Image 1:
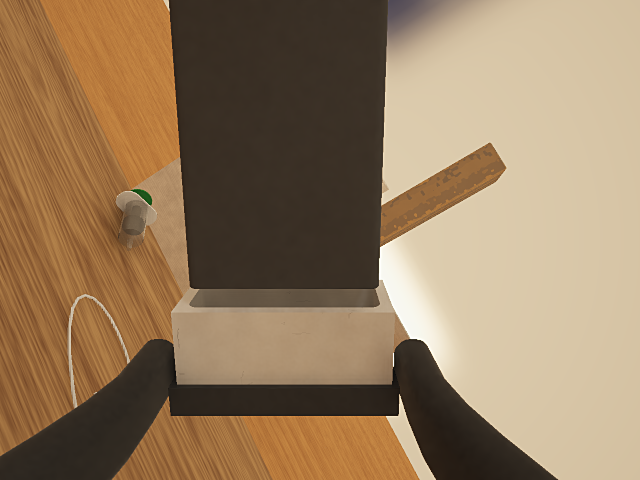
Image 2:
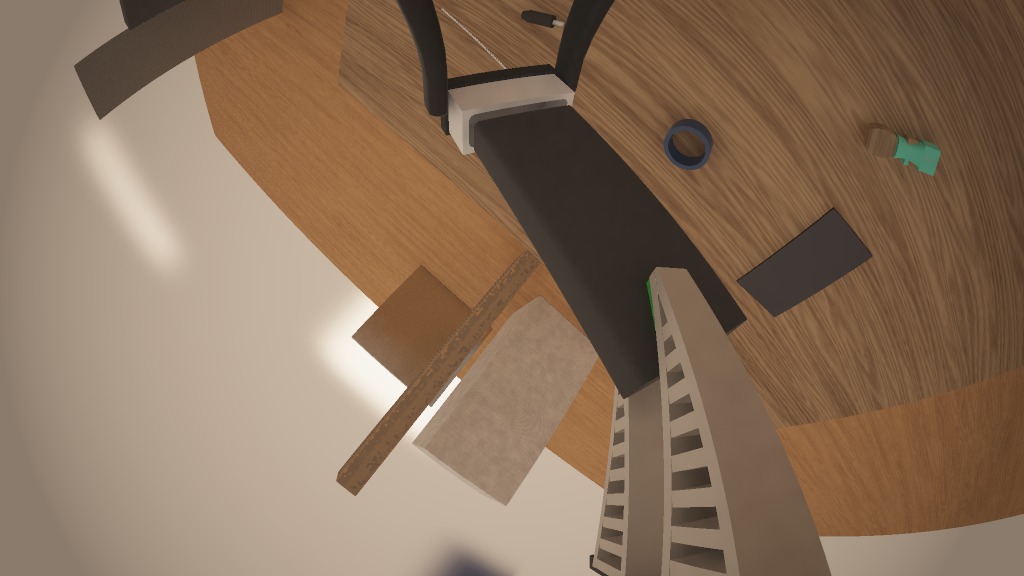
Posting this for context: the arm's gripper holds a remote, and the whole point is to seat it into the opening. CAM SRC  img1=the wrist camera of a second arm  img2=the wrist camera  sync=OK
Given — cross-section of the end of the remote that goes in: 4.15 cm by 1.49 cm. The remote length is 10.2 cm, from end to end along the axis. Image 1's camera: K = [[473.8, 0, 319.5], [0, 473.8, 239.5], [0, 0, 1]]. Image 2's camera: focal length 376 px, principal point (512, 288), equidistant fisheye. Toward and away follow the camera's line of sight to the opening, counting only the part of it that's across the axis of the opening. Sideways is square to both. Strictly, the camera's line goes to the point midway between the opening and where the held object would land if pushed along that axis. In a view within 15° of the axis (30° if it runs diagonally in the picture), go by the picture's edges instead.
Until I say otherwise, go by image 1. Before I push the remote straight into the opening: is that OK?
Yes. It's lined up and straight, so slide it straight in.
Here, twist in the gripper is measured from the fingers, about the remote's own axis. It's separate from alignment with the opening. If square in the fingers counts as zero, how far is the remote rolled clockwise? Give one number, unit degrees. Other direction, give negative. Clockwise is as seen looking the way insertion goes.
0
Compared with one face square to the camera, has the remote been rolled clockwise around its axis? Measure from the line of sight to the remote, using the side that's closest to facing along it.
Yes
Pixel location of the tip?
(286, 278)
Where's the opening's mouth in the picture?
(286, 294)
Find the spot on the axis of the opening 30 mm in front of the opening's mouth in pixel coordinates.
(283, 164)
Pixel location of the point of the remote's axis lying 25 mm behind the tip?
(284, 169)
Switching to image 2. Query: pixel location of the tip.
(524, 127)
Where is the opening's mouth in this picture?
(519, 121)
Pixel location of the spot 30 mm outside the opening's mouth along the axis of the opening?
(557, 168)
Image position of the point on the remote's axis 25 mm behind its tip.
(556, 166)
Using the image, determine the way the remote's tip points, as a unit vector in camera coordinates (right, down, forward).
[-0.42, -0.79, 0.43]
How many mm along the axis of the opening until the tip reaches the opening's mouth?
4 mm
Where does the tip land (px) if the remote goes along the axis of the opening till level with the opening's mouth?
(519, 121)
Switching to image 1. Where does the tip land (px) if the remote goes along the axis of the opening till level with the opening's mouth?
(286, 294)
